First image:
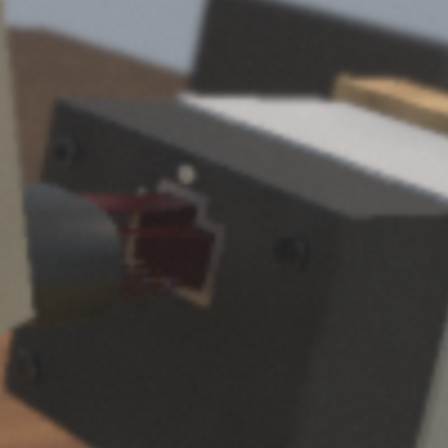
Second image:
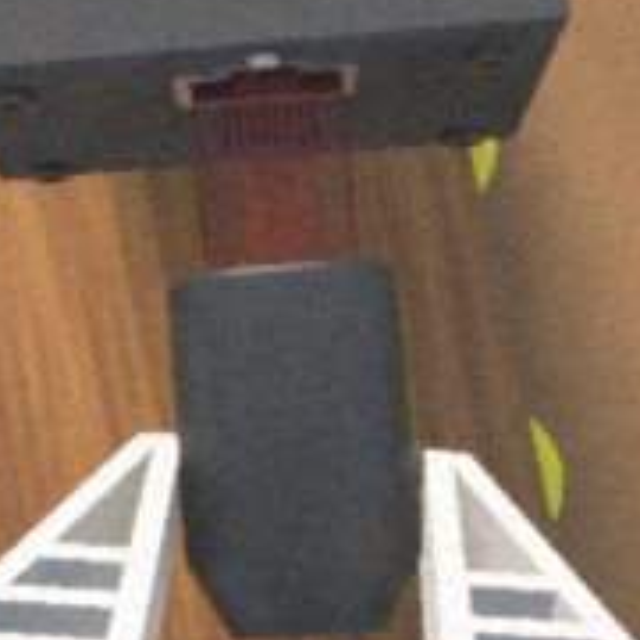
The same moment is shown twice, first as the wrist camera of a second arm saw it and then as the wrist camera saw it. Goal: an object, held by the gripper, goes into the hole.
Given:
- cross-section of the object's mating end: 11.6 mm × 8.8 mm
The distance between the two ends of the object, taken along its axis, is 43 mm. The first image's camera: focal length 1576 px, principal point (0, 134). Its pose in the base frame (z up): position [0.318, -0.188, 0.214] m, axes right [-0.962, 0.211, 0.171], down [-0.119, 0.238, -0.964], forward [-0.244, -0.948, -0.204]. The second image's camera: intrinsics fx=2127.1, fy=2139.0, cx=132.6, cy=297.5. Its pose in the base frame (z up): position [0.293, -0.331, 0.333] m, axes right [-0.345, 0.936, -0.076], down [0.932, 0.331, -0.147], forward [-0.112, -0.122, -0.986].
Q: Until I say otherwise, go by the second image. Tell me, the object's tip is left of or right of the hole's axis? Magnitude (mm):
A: 0.1 mm right

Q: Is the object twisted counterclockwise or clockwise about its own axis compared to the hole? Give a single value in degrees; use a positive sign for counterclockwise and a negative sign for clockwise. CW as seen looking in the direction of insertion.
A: 0.0

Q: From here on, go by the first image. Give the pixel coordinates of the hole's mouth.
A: (172, 246)

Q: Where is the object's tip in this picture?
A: (172, 247)

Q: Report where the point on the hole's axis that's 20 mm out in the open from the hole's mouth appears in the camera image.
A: (33, 253)

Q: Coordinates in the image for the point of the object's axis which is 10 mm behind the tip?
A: (105, 250)

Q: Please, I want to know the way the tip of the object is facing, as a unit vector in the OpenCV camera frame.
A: [0.79, 0.01, 0.61]

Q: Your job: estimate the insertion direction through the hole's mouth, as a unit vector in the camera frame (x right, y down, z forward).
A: [0.79, 0.01, 0.61]

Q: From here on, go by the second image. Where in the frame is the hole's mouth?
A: (265, 85)

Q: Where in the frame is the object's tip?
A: (267, 87)

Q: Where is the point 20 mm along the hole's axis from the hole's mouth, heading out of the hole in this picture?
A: (286, 337)

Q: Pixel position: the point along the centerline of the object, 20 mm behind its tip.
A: (287, 339)

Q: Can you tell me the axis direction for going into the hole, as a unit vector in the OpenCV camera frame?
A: [-0.07, -0.99, 0.15]

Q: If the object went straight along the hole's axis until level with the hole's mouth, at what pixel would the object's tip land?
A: (267, 85)

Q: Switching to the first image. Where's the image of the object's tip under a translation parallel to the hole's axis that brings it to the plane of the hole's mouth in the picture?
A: (173, 247)
